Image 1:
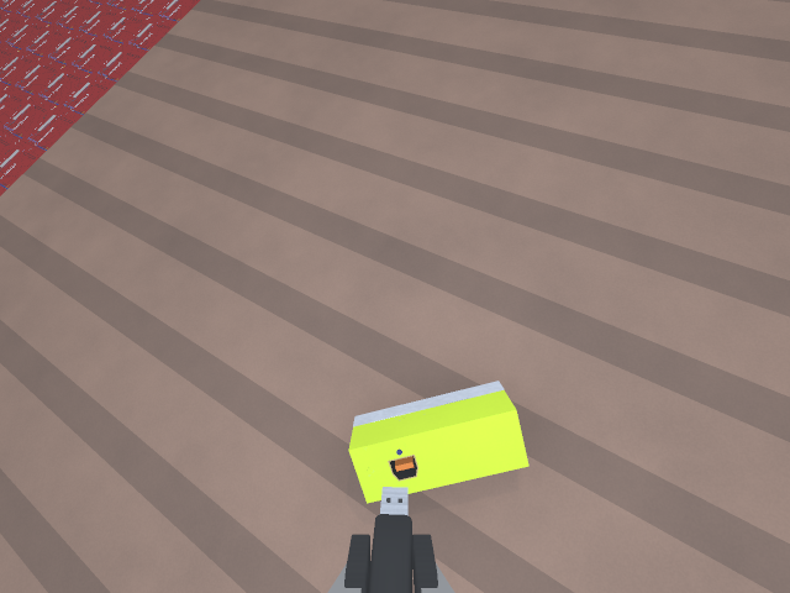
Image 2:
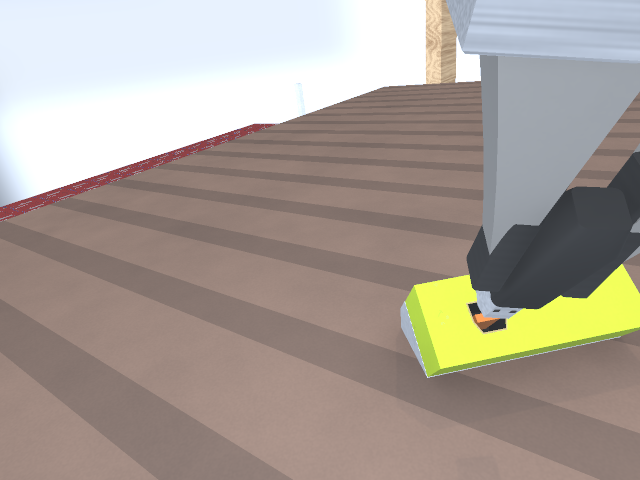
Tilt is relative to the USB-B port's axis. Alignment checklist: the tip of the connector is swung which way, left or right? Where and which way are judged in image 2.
right
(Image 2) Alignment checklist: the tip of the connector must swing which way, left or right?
left
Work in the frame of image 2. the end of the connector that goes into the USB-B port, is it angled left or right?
right
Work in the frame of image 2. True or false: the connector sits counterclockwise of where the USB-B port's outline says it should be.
False.
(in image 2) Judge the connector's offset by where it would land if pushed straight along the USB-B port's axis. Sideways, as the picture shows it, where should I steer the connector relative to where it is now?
Further right
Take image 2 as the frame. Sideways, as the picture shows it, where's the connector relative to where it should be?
Too far left
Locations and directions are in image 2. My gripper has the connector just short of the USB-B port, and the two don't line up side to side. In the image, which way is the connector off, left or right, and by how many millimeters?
Left, 3 mm
